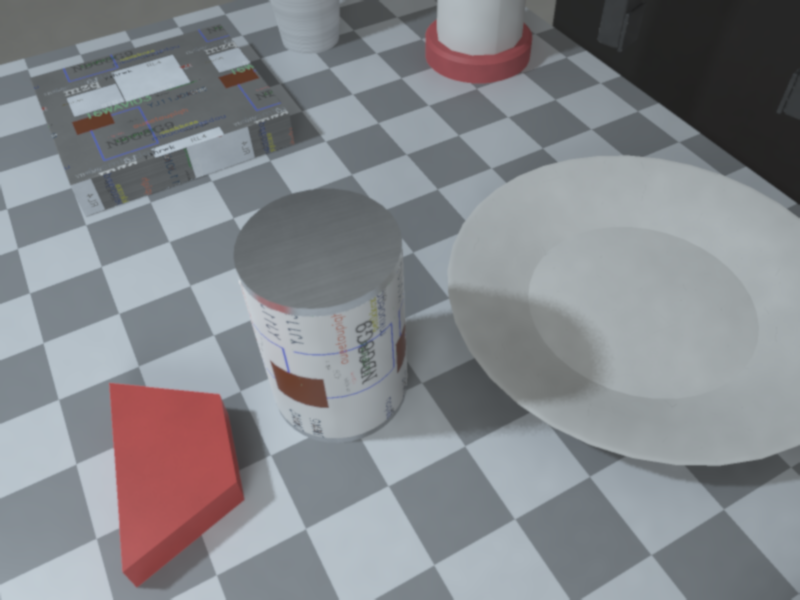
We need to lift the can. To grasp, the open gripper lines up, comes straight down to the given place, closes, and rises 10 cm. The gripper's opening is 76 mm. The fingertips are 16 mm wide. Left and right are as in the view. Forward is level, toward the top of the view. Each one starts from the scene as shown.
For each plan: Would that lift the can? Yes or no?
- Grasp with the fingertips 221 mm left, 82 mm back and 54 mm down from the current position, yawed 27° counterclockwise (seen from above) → No
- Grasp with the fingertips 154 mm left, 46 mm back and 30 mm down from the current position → No
